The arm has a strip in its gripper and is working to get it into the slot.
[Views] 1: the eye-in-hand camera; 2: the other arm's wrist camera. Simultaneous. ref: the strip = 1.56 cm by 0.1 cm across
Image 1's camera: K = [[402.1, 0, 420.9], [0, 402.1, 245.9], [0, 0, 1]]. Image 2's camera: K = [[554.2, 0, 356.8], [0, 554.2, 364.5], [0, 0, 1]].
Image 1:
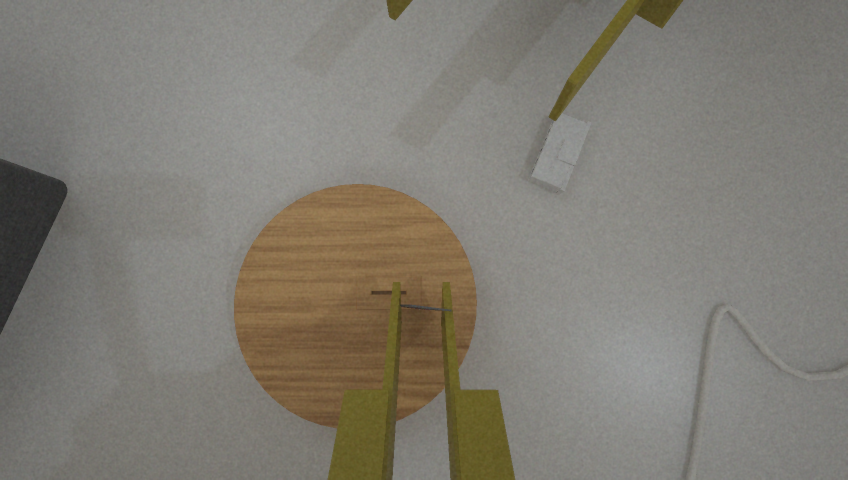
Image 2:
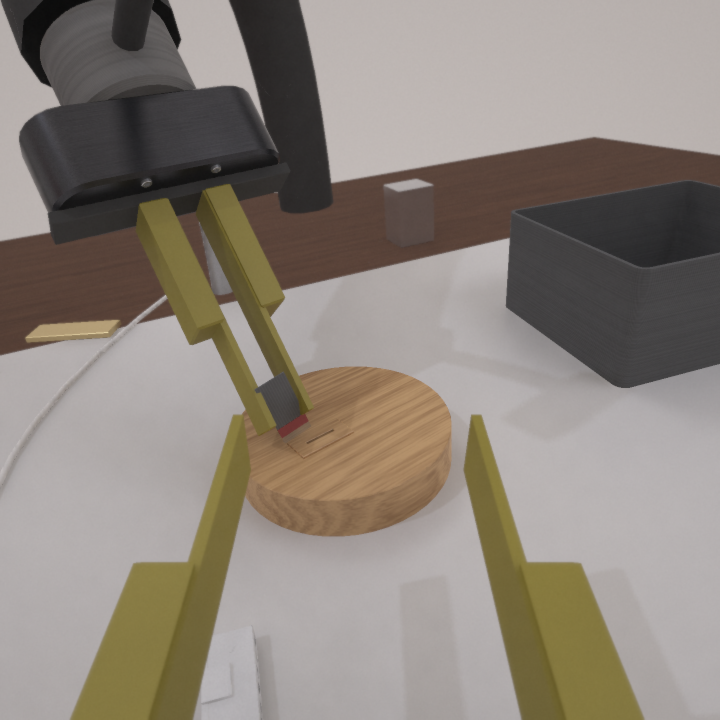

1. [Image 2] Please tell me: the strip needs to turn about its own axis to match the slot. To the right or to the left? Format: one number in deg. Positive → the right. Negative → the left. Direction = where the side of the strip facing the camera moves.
7

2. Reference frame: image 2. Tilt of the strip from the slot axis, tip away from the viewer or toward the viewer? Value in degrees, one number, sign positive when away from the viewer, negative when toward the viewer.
8

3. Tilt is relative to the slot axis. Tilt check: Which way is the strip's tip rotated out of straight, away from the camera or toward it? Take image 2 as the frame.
The tip is rotated 8° away from the camera.

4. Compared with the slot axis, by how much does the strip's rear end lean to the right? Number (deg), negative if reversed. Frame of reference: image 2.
-13

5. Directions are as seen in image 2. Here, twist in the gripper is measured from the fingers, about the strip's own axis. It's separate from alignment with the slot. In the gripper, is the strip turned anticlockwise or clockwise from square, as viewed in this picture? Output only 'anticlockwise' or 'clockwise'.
clockwise

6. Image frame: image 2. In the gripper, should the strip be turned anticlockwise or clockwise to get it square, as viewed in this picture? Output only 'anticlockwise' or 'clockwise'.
anticlockwise
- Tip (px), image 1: (407, 306)
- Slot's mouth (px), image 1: (388, 292)
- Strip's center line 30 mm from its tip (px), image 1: (426, 307)
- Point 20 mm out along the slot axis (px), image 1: (384, 292)
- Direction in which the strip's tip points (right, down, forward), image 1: [-0.26, 0.13, 0.96]
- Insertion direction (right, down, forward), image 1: [0.00, 0.12, 0.99]
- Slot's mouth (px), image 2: (320, 436)
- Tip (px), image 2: (297, 434)
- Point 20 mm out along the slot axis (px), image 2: (315, 403)
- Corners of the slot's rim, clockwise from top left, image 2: (306, 442), (332, 428), (334, 430), (307, 443)
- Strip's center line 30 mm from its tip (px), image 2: (275, 392)
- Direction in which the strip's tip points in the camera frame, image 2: [0.28, 0.73, 0.62]
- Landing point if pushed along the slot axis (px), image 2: (298, 437)
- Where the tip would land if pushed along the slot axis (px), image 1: (408, 306)
